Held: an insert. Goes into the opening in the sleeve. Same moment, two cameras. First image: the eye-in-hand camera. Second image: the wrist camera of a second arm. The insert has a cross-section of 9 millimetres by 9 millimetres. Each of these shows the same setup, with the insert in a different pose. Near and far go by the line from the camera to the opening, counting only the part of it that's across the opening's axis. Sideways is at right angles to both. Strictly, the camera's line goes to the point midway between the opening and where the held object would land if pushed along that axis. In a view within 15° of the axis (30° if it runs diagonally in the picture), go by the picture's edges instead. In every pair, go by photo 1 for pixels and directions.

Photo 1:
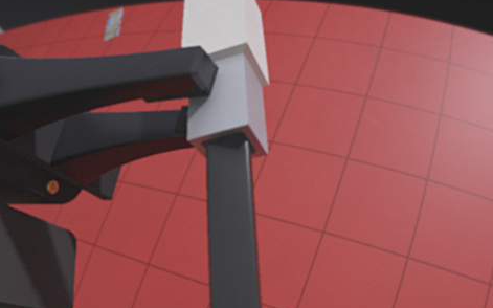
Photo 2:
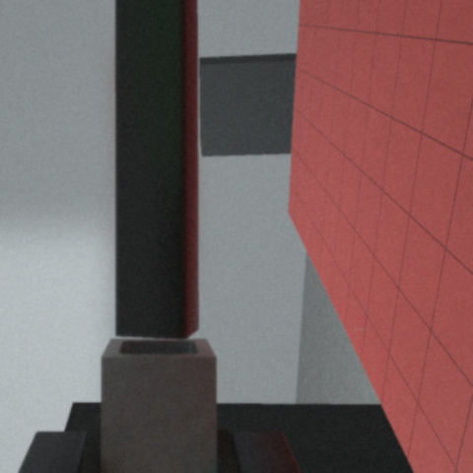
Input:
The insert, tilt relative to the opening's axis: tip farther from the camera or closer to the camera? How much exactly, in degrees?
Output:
0.0 degrees
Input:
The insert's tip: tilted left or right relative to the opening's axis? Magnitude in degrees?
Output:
0.0 degrees
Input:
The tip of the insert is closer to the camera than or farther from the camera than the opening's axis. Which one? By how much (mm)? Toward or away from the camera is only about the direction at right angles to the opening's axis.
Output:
0.0 mm
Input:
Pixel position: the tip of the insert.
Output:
(229, 154)
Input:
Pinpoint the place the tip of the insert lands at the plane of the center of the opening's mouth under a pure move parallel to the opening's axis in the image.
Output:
(229, 147)

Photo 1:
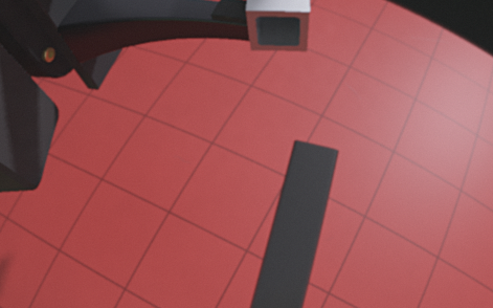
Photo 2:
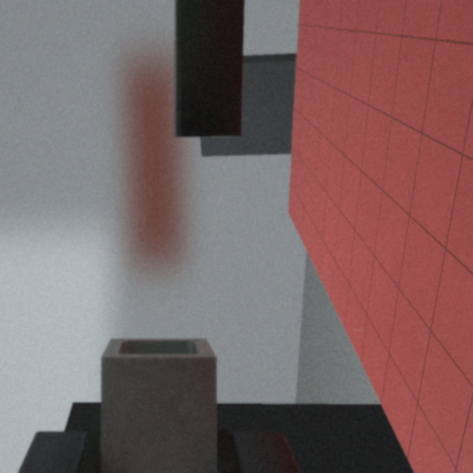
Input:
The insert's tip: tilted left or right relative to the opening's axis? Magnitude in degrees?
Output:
right, 11.3 degrees
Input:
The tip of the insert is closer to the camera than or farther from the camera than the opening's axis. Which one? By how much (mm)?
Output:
farther, 7.0 mm
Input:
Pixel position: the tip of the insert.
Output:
(315, 154)
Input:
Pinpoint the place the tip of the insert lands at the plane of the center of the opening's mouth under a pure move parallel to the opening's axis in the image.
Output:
(314, 52)

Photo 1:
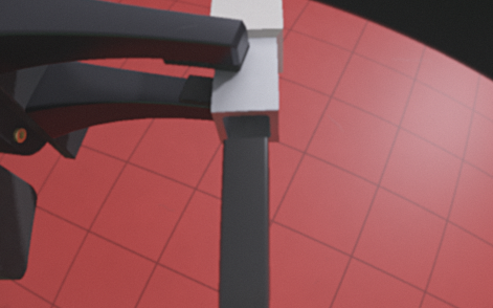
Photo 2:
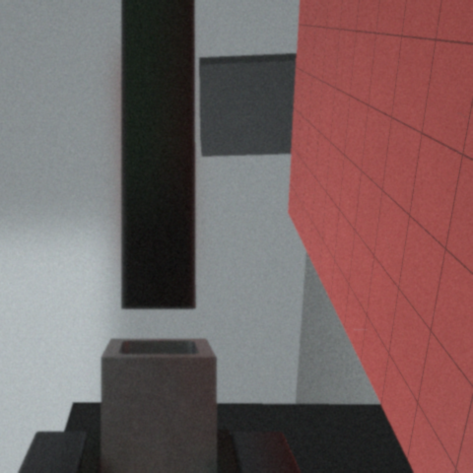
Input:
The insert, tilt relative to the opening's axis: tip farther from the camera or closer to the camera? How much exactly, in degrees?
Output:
0.0 degrees
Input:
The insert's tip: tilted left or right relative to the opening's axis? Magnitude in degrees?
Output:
0.0 degrees
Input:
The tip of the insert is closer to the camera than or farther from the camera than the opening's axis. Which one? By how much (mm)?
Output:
0.0 mm
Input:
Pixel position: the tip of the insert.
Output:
(247, 149)
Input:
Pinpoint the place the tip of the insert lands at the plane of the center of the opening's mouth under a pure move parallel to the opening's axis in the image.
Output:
(247, 127)

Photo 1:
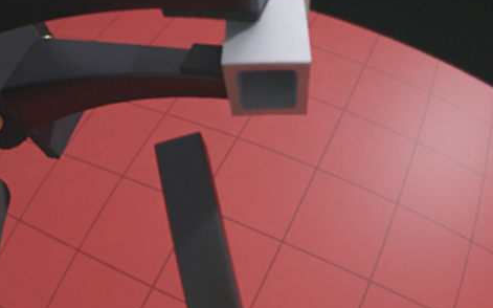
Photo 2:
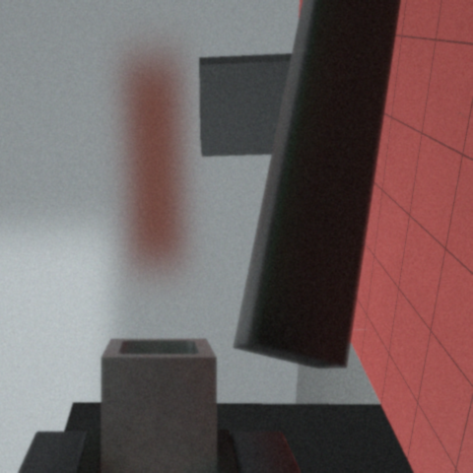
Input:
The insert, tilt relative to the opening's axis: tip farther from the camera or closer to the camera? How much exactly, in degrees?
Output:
closer, 11.3 degrees
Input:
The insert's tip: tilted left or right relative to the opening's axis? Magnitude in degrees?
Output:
left, 15.1 degrees
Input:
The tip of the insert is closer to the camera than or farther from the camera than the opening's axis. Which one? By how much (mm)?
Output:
farther, 14.9 mm
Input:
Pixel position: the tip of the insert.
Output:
(181, 146)
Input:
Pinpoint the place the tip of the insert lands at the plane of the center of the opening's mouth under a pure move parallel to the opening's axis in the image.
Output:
(182, 137)

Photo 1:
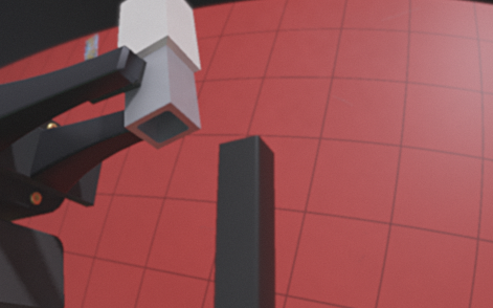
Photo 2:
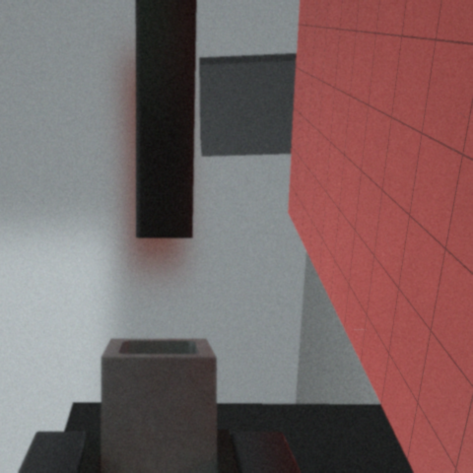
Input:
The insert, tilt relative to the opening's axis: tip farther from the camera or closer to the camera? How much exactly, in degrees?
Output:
closer, 5.4 degrees
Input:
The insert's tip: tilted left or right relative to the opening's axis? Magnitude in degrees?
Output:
right, 9.8 degrees
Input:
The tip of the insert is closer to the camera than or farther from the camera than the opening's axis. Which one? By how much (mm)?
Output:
closer, 7.7 mm
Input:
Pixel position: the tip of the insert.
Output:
(247, 149)
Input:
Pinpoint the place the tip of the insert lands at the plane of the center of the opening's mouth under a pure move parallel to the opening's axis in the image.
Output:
(236, 96)

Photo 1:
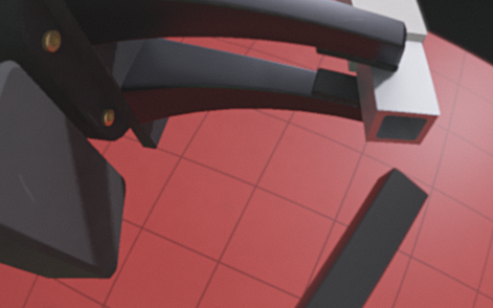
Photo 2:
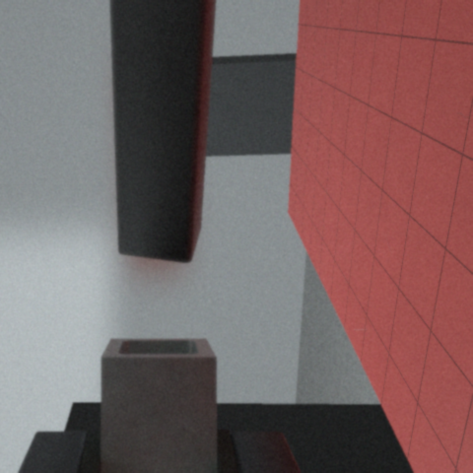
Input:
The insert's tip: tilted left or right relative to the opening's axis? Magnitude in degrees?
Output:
right, 32.1 degrees
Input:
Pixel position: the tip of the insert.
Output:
(402, 186)
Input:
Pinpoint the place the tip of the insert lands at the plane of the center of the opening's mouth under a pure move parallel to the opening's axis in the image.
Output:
(394, 128)
